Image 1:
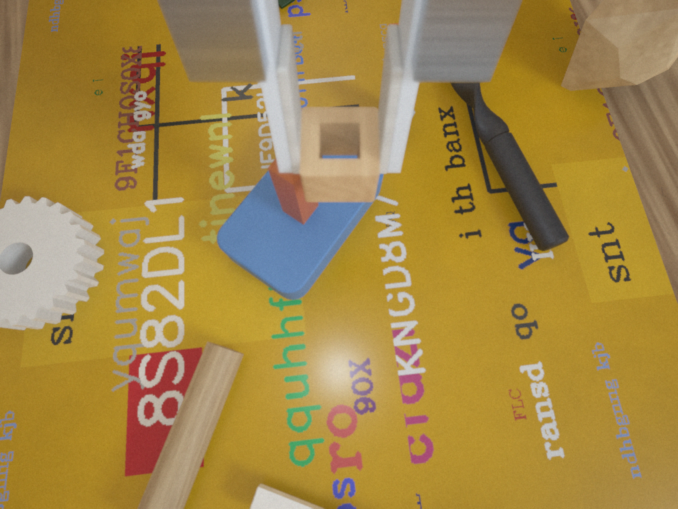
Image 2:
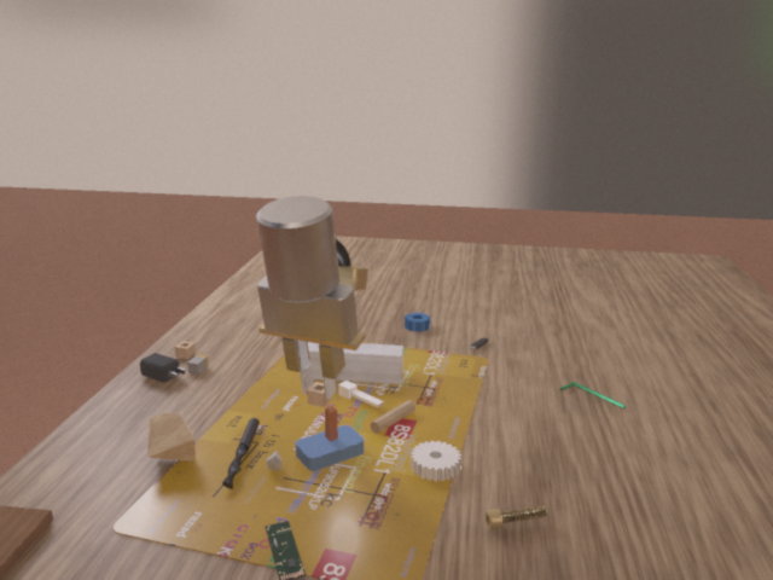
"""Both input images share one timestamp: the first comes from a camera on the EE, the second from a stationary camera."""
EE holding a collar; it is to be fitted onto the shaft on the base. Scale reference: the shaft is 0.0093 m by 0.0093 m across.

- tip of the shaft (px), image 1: [289, 161]
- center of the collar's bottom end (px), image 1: [339, 171]
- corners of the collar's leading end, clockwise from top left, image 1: [306, 141], [372, 141], [374, 202], [305, 202]
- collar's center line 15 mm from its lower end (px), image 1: [339, 140]
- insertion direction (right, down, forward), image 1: [0.00, 0.28, 0.96]
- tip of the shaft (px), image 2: [331, 408]
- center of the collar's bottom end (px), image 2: [319, 401]
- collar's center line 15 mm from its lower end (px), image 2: [319, 387]
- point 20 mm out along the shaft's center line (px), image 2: [330, 389]
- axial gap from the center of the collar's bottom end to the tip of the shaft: 2 mm
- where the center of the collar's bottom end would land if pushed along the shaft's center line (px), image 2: [319, 403]
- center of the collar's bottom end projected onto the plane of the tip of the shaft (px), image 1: [339, 174]
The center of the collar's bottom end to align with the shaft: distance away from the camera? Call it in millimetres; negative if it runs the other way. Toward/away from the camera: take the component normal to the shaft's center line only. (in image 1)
6
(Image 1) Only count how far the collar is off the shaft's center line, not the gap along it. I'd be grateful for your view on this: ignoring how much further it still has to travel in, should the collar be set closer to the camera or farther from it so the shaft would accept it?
farther
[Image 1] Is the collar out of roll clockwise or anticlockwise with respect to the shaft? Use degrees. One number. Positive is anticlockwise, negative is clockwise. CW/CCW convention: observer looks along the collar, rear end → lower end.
35
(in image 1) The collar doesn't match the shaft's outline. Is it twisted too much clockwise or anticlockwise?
anticlockwise
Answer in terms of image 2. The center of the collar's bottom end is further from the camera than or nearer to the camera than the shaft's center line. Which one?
further
